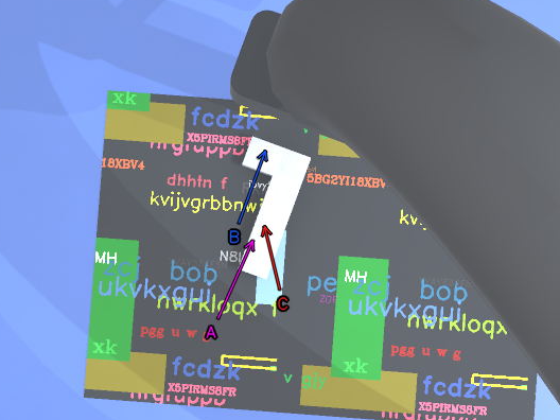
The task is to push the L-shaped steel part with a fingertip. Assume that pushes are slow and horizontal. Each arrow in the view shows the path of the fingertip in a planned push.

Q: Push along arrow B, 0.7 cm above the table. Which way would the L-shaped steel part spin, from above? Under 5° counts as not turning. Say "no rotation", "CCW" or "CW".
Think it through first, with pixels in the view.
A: The push goes from (238, 223) to (265, 151).
In the view, it goes mostly up.
The center of mass is at (271, 202).
The push's line passes left of the center of mass.
Pushing up, left of the center of mass, turns it clockwise.
Answer: CW
